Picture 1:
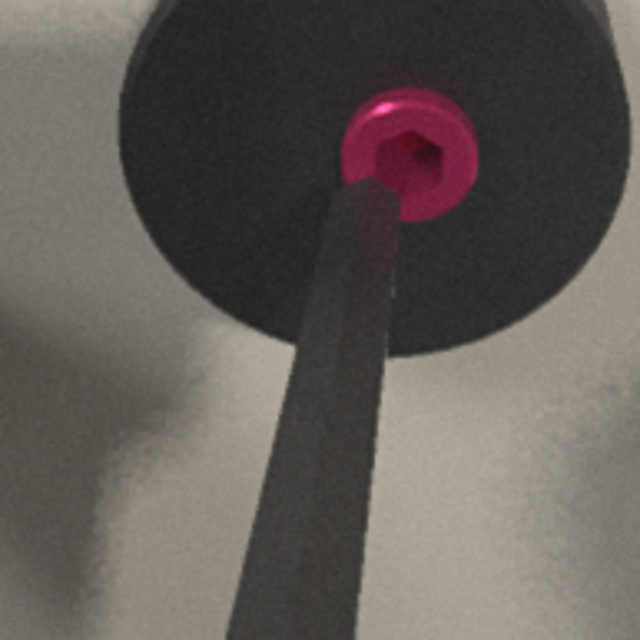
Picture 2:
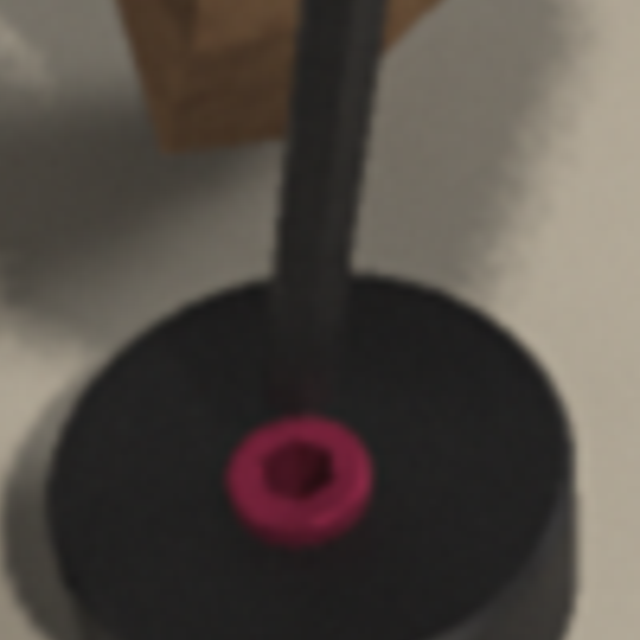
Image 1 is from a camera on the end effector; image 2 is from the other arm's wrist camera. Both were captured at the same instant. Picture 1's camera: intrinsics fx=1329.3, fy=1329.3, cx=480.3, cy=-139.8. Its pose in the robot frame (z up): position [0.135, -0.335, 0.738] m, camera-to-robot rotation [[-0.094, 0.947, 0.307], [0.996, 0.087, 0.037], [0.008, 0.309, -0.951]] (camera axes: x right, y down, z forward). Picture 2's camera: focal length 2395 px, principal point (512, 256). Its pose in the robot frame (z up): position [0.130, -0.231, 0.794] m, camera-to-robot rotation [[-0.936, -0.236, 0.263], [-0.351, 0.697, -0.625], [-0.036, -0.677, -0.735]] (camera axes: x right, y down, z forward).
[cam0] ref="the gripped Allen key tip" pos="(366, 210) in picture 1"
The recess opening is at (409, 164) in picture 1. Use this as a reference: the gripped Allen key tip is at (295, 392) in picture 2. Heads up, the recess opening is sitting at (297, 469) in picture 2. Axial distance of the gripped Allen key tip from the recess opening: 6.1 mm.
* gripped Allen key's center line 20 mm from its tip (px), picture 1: (345, 331)
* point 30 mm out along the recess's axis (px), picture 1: (388, 419)
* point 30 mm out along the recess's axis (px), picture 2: (254, 215)
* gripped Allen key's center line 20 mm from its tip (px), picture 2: (315, 234)
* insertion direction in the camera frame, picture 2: [0.04, 0.68, 0.74]
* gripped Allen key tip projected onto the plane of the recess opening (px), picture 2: (303, 439)
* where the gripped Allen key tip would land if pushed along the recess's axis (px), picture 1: (372, 170)
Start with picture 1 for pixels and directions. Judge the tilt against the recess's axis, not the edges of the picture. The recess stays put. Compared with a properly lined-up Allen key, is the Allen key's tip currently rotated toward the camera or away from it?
The tip is rotated 11° away from the camera.
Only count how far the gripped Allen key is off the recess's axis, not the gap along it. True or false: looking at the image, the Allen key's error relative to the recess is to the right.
False
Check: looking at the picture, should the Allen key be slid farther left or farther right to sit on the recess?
Farther right
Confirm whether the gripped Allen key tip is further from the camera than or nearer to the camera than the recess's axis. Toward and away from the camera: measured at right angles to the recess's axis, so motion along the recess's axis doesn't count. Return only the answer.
further
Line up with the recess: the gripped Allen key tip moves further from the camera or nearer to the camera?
nearer
